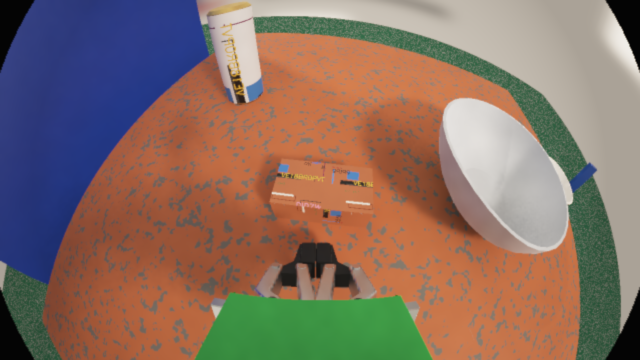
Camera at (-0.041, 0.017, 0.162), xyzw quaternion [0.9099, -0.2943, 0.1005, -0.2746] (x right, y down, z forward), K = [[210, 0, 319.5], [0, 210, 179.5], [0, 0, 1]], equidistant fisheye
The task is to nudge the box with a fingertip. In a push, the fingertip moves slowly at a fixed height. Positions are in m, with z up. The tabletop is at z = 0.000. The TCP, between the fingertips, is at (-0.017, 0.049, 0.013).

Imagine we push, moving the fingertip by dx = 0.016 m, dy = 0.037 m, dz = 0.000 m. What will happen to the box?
It slides, and turns clockwise by about 10° (seen from above).
